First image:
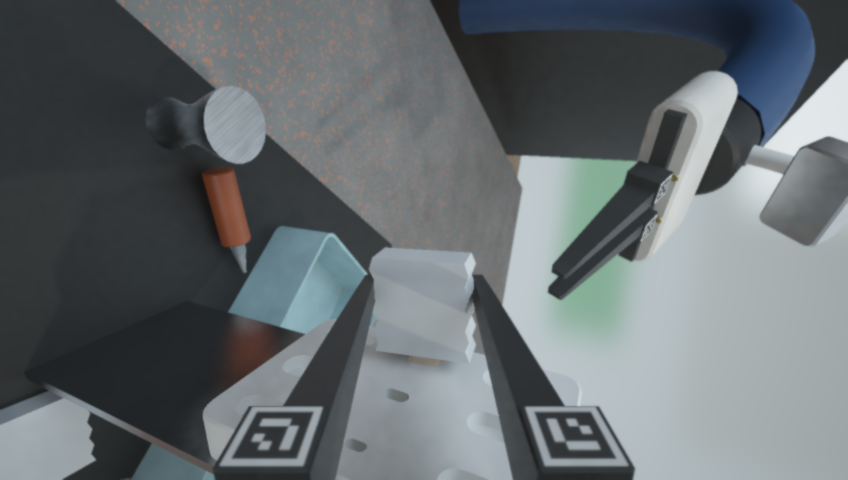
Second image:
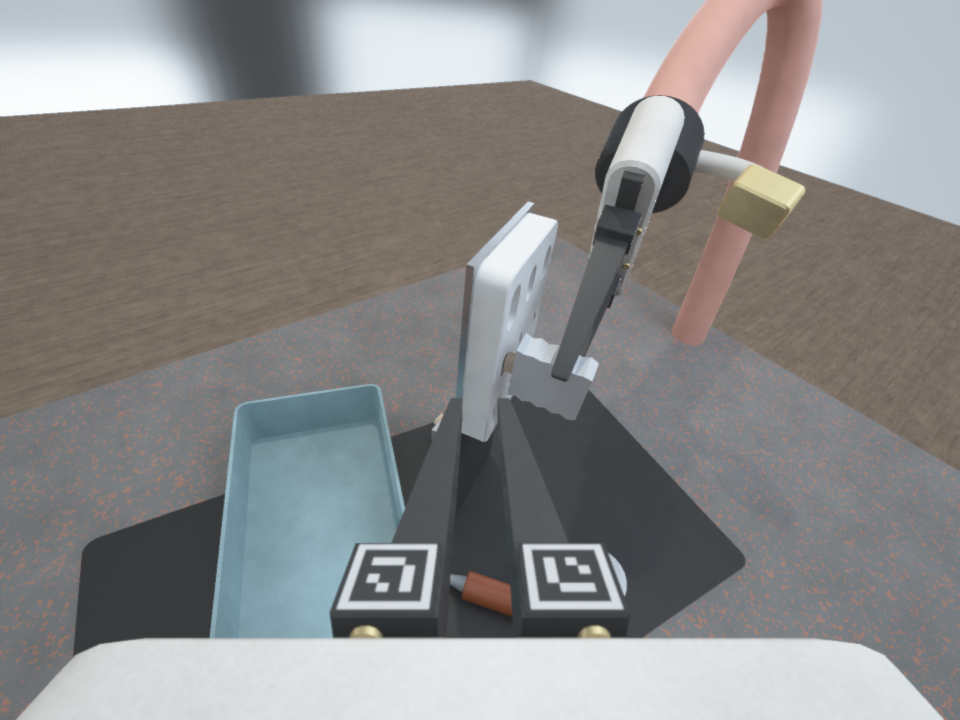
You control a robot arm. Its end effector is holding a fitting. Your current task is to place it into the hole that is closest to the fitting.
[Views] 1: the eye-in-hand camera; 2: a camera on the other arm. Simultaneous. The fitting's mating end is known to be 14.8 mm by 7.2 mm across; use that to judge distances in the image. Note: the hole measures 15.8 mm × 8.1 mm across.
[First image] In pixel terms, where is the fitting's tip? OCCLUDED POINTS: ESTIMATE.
(426,360)

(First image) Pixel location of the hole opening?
(424,357)

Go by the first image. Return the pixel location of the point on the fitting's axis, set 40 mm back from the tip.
(422,274)

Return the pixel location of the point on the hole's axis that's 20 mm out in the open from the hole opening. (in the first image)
(425,317)

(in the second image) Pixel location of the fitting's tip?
(506,361)

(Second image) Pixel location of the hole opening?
(504,364)

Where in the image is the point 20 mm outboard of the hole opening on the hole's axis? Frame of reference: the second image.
(536,376)

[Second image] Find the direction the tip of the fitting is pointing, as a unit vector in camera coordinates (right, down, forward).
[-0.91, -0.37, 0.21]

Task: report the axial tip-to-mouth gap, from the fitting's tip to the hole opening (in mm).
0.5 mm

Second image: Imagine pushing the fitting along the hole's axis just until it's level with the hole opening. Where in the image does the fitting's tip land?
(505,360)

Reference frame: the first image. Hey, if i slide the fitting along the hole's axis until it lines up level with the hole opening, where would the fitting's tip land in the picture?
(426,361)

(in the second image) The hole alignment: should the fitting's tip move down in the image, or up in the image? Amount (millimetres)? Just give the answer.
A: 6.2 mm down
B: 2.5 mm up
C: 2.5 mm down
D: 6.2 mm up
C

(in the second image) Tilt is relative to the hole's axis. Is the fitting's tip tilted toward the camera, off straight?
Yes.

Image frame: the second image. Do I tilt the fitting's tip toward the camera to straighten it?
No.

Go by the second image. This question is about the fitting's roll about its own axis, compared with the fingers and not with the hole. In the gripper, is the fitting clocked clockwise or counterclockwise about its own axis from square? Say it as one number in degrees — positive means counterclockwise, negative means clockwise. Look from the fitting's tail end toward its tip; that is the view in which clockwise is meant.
-17

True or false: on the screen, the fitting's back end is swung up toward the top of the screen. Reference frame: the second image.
False

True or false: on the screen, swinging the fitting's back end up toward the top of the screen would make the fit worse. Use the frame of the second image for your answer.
False

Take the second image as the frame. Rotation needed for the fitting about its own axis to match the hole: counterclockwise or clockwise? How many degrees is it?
Clockwise, 8°

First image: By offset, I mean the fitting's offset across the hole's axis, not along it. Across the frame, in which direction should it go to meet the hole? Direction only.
left
